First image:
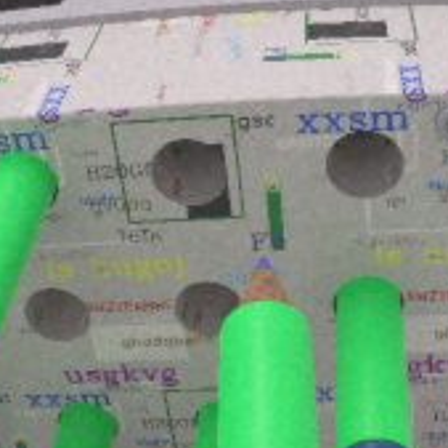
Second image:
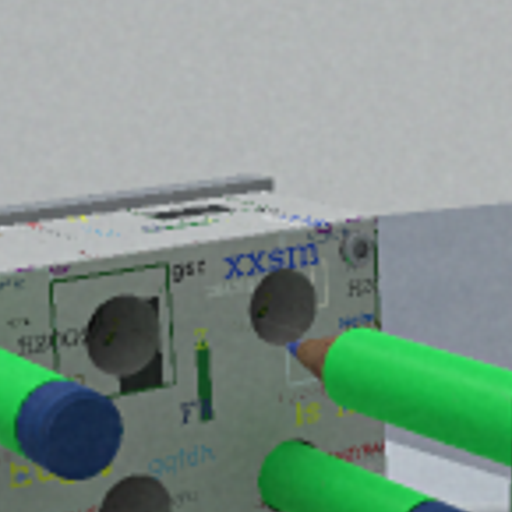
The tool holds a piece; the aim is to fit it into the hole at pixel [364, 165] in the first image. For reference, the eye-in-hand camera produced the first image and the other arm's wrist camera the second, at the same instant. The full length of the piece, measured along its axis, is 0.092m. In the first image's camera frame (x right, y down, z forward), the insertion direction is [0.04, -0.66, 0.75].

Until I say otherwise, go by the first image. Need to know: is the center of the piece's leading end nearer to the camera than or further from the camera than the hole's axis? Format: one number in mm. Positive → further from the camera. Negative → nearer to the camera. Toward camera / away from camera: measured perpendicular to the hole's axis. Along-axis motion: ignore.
0.2
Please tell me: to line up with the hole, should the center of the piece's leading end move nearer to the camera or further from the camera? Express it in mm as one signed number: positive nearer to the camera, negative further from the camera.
0.2
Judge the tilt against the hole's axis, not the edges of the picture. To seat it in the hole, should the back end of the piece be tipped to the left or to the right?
left
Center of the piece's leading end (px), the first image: [263, 260]
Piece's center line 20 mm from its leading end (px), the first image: [265, 346]
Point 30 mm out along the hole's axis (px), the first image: [370, 263]
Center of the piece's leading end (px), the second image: [290, 346]
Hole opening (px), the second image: [283, 307]
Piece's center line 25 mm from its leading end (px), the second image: [384, 377]
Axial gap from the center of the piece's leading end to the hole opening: 29.6 mm
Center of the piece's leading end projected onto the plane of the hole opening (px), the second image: [202, 316]
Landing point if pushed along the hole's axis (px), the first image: [272, 164]
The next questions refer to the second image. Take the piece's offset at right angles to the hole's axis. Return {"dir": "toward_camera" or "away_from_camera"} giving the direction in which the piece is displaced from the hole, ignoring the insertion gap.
{"dir": "toward_camera"}
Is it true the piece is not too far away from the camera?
Yes
